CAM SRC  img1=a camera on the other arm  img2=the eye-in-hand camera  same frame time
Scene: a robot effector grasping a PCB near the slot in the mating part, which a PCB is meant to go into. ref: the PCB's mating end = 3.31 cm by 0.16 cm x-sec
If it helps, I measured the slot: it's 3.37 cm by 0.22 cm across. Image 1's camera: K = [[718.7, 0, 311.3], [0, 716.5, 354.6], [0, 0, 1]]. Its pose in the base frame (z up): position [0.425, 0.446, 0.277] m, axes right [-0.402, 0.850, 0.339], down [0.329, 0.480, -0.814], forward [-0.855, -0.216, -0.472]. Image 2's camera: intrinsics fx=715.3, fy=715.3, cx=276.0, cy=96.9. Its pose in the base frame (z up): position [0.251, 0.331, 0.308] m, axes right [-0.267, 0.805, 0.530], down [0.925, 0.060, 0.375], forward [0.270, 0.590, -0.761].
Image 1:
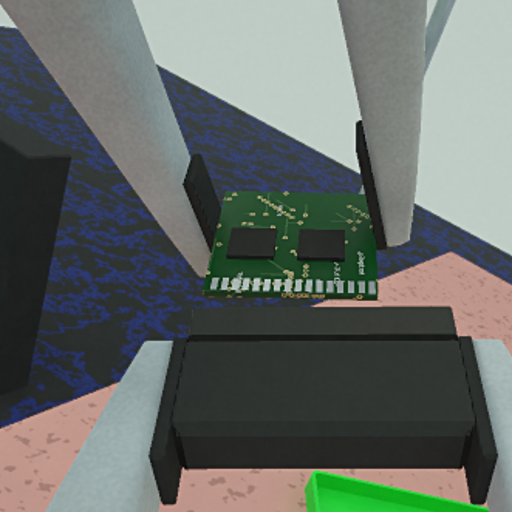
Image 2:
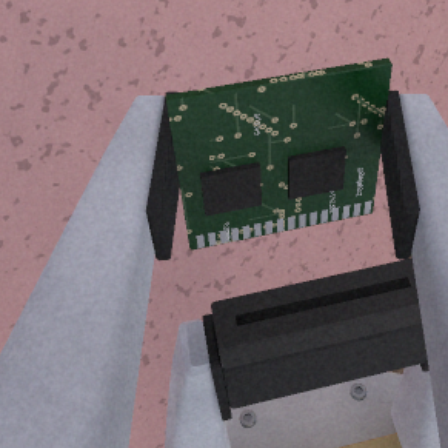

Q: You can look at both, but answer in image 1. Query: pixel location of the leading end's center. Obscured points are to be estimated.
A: [290, 296]

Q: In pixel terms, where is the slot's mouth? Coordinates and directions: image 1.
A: [322, 328]

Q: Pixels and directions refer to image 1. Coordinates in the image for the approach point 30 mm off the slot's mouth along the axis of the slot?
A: [321, 226]

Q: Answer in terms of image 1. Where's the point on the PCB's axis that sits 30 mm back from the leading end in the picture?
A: [298, 208]

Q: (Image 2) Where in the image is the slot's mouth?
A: [324, 300]

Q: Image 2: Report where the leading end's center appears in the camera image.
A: [282, 228]

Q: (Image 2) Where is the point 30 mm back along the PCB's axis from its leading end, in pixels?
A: [281, 106]

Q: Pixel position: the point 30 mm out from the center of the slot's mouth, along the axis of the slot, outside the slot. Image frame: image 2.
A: [325, 201]

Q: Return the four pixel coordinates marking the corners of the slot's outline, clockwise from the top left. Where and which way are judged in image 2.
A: [234, 315], [407, 276], [411, 286], [237, 326]

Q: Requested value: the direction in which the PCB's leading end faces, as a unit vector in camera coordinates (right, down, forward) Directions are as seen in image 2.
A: [0.01, 0.73, 0.68]

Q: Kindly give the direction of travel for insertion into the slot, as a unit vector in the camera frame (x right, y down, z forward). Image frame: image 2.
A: [0.04, 0.72, 0.69]

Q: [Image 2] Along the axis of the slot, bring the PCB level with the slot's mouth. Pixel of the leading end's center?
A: [285, 279]

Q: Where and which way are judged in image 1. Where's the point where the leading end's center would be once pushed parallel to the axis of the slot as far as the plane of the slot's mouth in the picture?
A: [287, 356]

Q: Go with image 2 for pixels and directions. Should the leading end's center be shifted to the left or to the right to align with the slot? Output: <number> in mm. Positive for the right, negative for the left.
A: 7

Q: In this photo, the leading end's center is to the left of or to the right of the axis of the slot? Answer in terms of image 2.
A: Left

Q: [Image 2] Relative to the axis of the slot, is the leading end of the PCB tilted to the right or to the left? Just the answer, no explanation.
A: Left

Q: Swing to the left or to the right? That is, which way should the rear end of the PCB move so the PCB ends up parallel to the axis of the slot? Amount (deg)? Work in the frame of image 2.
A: Left, 2 degrees

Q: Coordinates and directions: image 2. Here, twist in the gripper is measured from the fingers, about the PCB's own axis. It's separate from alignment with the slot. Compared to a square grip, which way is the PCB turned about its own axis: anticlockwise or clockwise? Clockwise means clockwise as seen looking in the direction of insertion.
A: Anticlockwise

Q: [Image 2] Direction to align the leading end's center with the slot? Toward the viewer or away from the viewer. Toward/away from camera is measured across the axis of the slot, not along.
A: Toward

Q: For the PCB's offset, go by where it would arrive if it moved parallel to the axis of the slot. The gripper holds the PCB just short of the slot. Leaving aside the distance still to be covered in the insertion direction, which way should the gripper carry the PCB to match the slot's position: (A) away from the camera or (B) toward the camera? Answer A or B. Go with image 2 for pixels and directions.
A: B
